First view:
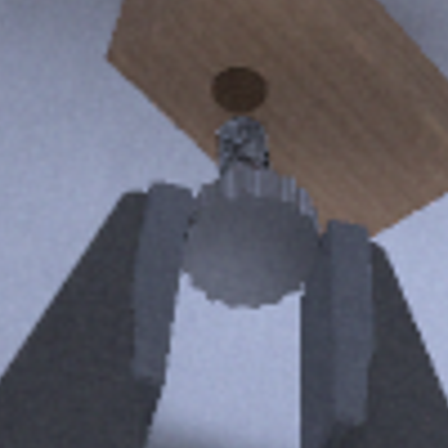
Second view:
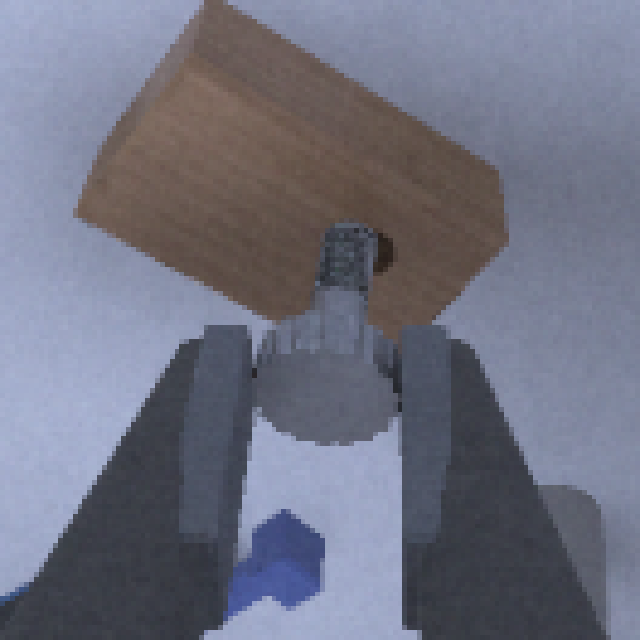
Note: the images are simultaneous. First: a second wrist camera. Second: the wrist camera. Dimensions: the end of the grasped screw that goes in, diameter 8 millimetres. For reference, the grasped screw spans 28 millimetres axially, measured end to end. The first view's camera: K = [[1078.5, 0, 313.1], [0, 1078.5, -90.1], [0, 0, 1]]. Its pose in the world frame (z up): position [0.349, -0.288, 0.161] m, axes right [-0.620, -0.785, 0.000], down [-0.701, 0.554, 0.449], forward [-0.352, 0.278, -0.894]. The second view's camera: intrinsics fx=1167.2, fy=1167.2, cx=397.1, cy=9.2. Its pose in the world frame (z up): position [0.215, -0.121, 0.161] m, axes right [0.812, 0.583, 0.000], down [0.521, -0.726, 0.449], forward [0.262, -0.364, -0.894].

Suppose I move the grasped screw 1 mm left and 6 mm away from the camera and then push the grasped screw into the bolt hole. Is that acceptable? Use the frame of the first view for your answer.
No. That move goes the wrong way. Tilt the grasped screw's tail end 5.8° left and 6.0° away from the camera, pivoting on its tip. Shift the grasped screw 1 mm left and 6 mm towards the camera. Then slide it straight in.
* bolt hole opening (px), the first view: (239, 90)
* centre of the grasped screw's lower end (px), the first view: (241, 136)
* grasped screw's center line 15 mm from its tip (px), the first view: (246, 193)
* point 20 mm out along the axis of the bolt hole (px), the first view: (230, 174)
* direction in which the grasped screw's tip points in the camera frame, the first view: [-0.11, -0.36, 0.93]
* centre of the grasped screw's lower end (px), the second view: (350, 239)
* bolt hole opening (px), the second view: (365, 252)
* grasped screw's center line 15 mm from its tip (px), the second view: (337, 318)
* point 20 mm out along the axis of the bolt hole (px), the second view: (361, 346)
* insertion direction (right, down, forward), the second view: [0.00, -0.45, 0.89]
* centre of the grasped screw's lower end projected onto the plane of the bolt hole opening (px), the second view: (351, 222)
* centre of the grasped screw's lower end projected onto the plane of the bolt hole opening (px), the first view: (242, 120)
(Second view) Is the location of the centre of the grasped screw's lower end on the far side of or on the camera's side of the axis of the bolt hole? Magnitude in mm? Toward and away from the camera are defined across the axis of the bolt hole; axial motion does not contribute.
6 mm to the camera's side
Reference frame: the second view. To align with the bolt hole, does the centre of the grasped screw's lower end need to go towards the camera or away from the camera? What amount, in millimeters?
6 mm away
